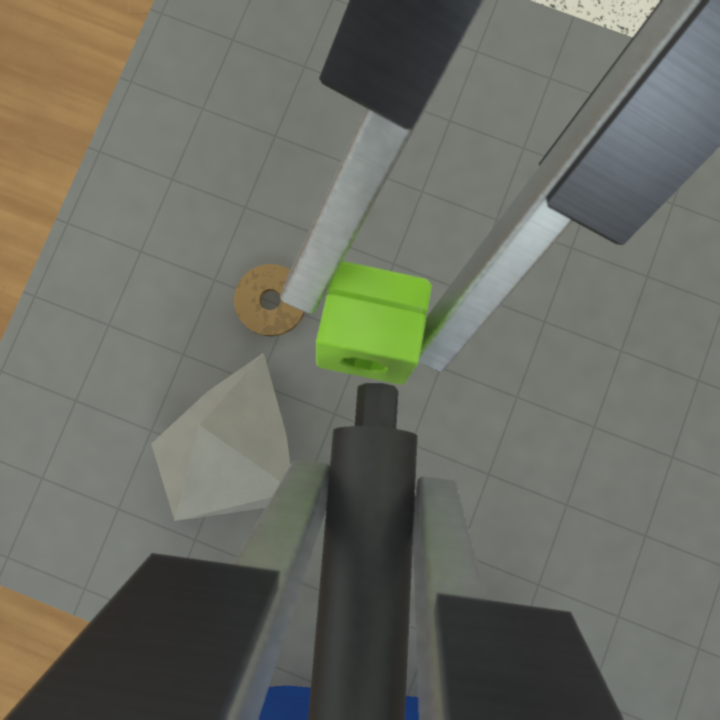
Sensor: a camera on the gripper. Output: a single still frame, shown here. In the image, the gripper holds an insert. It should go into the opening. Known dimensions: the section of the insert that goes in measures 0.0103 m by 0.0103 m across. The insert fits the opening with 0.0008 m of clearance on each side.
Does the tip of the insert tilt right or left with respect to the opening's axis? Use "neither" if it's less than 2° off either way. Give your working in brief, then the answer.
Tip at (378, 387)
50 mm back along its center line: (365, 587)
If it were straight, that would be at (339, 583)
The difference has a component of 25.3 px right
At about 4.12 px/mm, that's 25.3 / 4.12 = 6.1 mm
Its tail end leans asin(6.1 / 50) = 7° that way, so its tip points left
Answer: Left
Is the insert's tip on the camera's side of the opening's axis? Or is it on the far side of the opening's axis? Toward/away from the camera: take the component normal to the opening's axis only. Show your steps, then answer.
Tip at (378, 387), opening at (363, 365)
Gap along the axis ≈ 6.1 mm
Pushed straight in, it lands at (382, 365)
Its miss has a component of 3.8 px towards the camera
Scale that way ≈ 0.94 px/mm
Offset = 3.8 / 0.94 = 4.0 mm
Answer: Camera's side
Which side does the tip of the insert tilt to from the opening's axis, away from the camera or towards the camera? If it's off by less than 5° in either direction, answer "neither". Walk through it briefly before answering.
Tip at (378, 387)
50 mm back along its center line: (365, 587)
If it were straight, that would be at (339, 583)
The difference has a component of 0.4 px towards the camera
At about 0.53 px/mm, that's 0.4 / 0.53 = 0.8 mm
Its tail end leans asin(0.8 / 50) = 1° that way, so its tip points away from the camera
Answer: neither
